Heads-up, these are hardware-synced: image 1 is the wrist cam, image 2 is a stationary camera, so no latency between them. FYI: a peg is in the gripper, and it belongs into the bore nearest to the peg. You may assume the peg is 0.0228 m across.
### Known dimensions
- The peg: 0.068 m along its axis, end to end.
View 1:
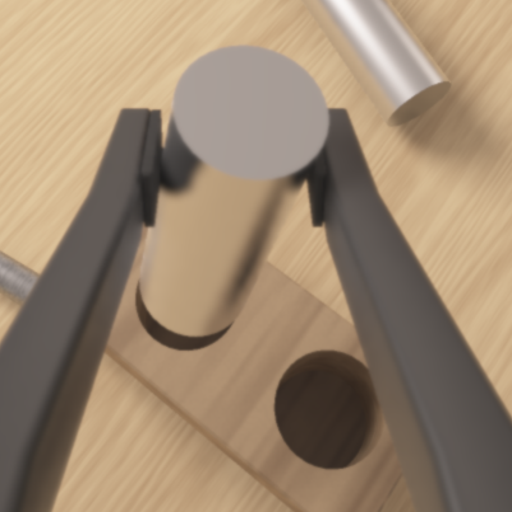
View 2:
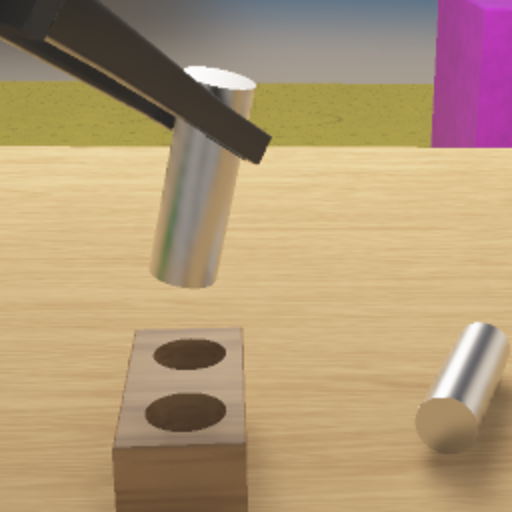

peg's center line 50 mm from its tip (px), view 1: (232, 167)
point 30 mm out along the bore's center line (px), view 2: (187, 274)
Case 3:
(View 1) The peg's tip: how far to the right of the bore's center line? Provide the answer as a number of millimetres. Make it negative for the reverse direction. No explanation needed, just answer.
3.1
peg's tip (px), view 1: (194, 281)
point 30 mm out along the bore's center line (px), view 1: (181, 264)
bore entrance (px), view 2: (190, 353)
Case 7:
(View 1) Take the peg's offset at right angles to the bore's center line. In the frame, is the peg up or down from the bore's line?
It's down from the line in the frame.
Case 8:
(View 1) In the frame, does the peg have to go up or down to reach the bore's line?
It has to go up in the frame.
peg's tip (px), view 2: (182, 273)
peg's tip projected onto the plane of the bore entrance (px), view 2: (185, 360)
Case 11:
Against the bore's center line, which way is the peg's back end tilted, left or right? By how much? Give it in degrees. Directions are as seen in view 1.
right, 9°
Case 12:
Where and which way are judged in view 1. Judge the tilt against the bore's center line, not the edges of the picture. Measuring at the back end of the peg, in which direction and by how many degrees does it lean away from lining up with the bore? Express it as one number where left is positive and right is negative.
-9°
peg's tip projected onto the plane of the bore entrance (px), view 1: (200, 312)
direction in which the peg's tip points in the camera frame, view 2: [-0.23, 0.90, 0.36]
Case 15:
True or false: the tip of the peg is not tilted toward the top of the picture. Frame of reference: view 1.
True
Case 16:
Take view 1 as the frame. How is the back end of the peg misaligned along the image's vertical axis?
Tilted up
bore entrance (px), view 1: (187, 296)
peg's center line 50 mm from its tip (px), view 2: (209, 132)
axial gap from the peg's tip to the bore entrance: 32.2 mm
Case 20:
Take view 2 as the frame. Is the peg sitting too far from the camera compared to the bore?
No
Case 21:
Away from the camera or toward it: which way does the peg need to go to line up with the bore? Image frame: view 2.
away
